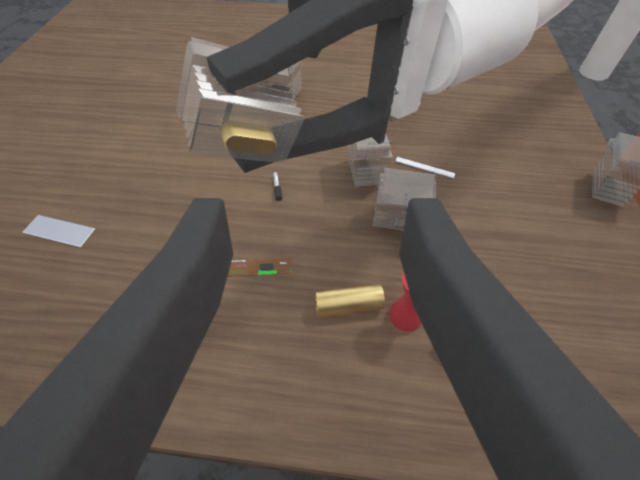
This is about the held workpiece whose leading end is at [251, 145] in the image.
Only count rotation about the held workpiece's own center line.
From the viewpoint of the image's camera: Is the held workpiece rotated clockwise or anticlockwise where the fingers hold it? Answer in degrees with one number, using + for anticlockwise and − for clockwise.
-24
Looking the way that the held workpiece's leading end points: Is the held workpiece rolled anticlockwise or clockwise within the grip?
anticlockwise
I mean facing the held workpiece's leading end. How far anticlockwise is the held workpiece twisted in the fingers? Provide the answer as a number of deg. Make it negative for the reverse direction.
-24
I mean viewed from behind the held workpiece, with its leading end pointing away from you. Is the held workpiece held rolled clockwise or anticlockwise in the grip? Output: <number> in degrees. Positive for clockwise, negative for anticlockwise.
-24
